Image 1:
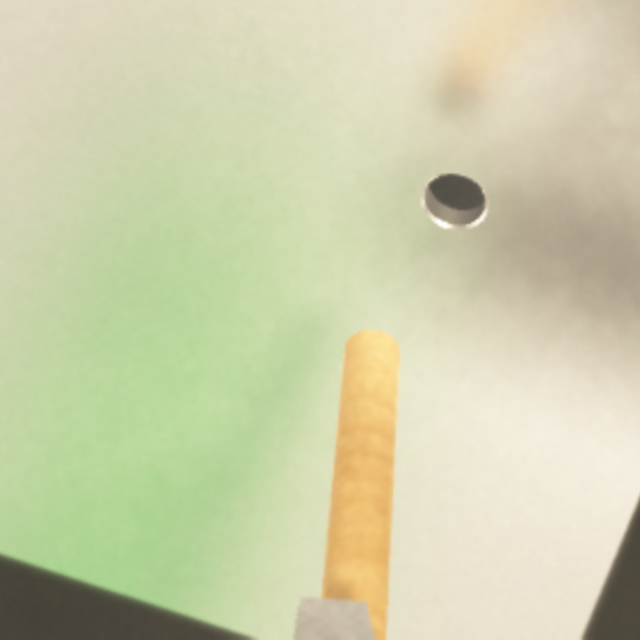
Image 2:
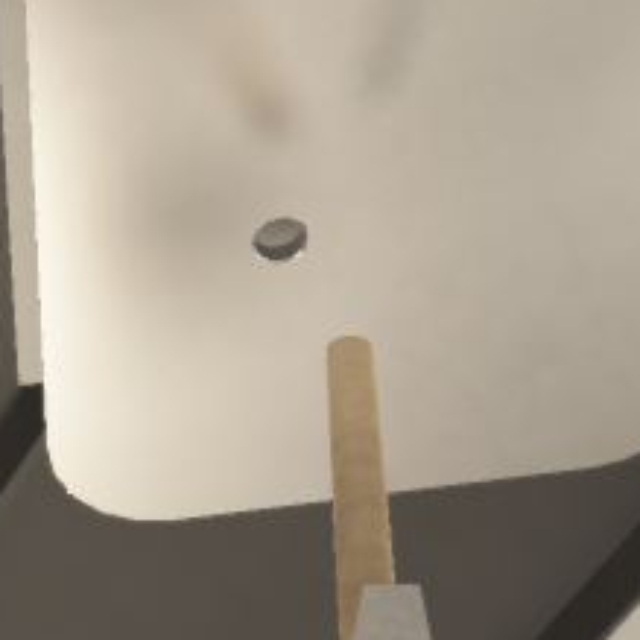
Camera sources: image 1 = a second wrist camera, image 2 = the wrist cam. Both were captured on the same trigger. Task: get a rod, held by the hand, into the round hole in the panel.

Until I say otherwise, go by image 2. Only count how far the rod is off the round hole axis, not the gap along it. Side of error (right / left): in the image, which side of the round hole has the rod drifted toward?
Right

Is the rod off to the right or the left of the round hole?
It's off to the right.

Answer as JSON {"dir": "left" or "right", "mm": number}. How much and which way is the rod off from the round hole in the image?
{"dir": "right", "mm": 3.4}

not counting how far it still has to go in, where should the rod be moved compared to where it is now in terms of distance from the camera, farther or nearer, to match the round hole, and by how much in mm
farther, 1.0 mm

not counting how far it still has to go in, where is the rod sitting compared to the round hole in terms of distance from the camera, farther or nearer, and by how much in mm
nearer, 1.0 mm

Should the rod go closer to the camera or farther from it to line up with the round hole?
Farther

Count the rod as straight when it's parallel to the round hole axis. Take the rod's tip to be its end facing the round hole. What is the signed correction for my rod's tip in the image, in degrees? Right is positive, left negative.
-9.1°

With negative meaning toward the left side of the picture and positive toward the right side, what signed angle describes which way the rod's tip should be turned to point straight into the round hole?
-9.1°
